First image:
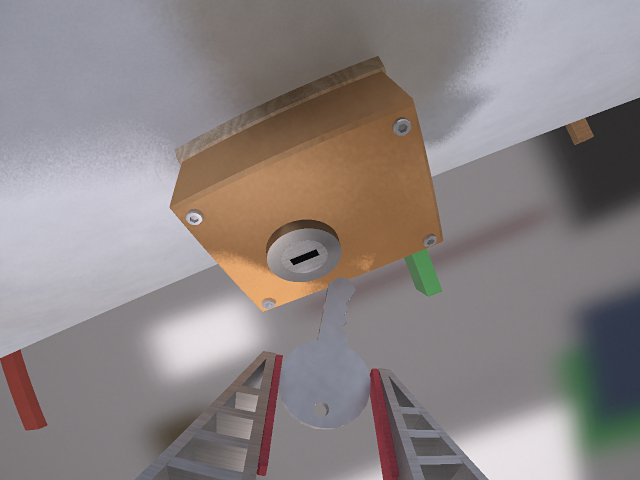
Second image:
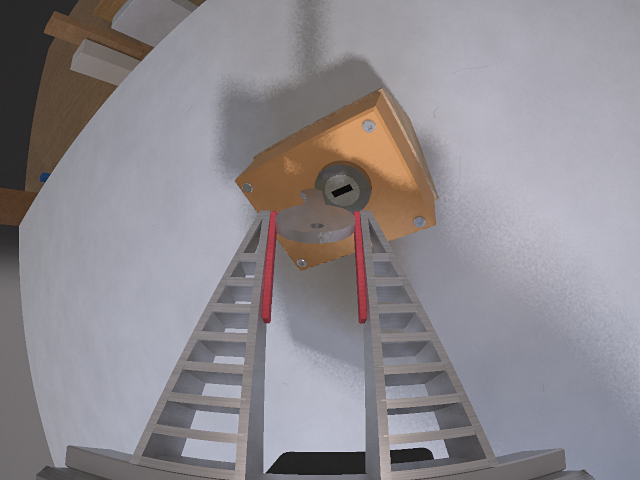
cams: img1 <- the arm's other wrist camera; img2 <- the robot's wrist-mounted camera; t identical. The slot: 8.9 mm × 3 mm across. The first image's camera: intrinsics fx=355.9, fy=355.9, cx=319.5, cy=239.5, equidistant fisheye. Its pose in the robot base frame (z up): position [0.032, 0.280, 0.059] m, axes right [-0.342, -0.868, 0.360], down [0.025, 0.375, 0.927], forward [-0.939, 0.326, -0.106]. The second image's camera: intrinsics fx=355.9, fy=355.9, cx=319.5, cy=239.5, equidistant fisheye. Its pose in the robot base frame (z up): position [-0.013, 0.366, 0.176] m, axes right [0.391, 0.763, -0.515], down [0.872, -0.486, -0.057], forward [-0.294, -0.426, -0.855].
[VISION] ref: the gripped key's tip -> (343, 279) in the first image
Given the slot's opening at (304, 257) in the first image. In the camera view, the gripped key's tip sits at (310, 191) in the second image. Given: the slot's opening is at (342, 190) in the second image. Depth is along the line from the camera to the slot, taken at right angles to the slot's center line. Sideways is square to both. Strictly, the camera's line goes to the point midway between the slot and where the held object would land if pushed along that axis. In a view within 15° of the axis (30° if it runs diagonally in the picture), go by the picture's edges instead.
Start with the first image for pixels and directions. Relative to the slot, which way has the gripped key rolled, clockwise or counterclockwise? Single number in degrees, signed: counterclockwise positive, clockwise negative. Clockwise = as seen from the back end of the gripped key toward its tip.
-32
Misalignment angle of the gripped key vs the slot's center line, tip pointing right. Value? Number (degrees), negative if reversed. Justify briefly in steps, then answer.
Tip at (343, 279)
30 mm back along its center line: (326, 373)
If it were straight, that would be at (367, 366)
The difference has a component of 40.8 px left
At about 3.86 px/mm, that's 40.8 / 3.86 = 10.6 mm
Its back end leans asin(10.6 / 30) = 21° that way, so its tip points right
=> 21
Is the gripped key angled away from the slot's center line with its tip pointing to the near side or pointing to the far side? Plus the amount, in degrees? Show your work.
If it were straight, the gripped key would be seen about 51° from end-on
It's seen about 58° from end-on
Its back end leans 58 - 51 = 7° to the far side, so its tip points to the near side
=> Near side, 7°
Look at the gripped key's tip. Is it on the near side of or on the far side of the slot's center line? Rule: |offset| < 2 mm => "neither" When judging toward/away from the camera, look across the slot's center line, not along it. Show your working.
The first image: tip at (343, 279), slot at (304, 257)
The second image: tip at (310, 191), slot at (342, 190)
Let g be the gap along the axis, d the offset away from the first image's camera, and s the offset to the right in the first image
s ≈ 9.9 mm
In the first image it looks 8.8 mm out along the axis: 0.72 g + 0.69 d - 0.04 s = 8.8
In the second image it looks 4.8 mm out along the axis: 0.5 g - 0.69 d + 0.52 s = 4.8
Solving: g = 7.3 mm, d = 5.8 mm
=> Far side
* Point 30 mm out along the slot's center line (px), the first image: (320, 340)
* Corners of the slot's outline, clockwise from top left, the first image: (289, 259), (316, 248), (319, 254), (293, 265)
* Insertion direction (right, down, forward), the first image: [-0.16, -0.67, 0.72]
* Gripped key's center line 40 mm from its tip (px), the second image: (316, 230)
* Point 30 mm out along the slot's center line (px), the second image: (325, 232)
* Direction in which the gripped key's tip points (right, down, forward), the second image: [-0.07, -0.41, 0.91]
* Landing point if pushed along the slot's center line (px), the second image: (315, 183)
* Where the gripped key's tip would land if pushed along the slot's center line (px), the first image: (338, 262)
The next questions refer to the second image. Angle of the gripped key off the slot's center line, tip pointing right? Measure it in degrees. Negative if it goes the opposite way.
-11
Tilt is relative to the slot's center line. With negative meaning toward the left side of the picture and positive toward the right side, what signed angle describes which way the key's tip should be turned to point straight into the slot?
+11°
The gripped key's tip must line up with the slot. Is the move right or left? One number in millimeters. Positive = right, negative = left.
11.2
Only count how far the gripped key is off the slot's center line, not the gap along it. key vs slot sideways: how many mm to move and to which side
11.2 mm, right
